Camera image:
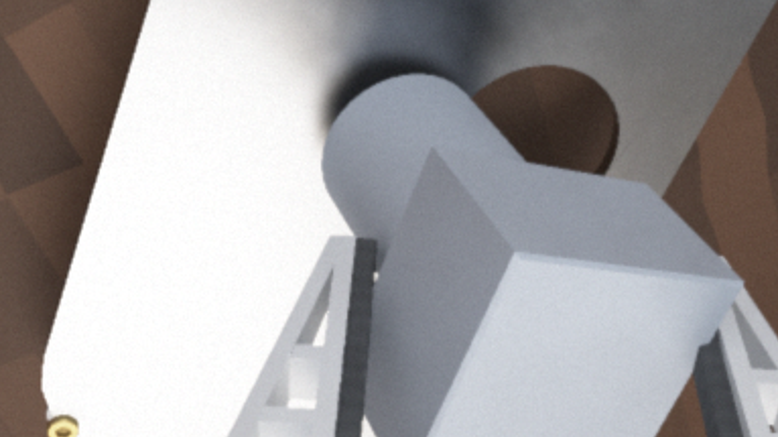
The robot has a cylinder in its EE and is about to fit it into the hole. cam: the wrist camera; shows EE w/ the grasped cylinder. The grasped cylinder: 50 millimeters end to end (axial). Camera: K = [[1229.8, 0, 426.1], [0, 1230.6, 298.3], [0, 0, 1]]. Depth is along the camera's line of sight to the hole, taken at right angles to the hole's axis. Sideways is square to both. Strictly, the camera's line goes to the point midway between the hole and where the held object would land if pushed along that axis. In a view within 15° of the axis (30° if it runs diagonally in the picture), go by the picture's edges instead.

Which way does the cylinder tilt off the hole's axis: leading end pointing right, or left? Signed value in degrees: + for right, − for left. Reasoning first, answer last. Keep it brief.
Leading end at [402, 152]
50 mm back along its center line: [574, 384]
If it were straight, that would be at [499, 401]
The difference has a component of 74.4 px right
At about 9.54 px/mm, that's 74.4 / 9.54 = 7.8 mm
Its rear end leans asin(7.8 / 50) = 9° that way, so its leading end points left
Answer: -9
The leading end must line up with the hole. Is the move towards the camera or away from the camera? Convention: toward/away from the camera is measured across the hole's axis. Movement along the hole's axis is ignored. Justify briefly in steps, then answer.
Leading end at [402, 152], hole at [532, 148]
Gap along the axis ≈ 3.0 mm
Pushed straight in, it lands at [397, 141]
Its miss has a component of 64.6 px towards the camera
Scale that way ≈ 5.96 px/mm
Offset = 64.6 / 5.96 = 10.8 mm
Answer: away
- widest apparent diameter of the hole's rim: 184 px
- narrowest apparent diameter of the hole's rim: 148 px
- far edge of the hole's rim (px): [560, 213]
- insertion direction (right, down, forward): [-0.22, -0.61, 0.76]
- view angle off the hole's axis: 36 deg
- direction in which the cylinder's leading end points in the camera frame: [-0.38, -0.58, 0.72]
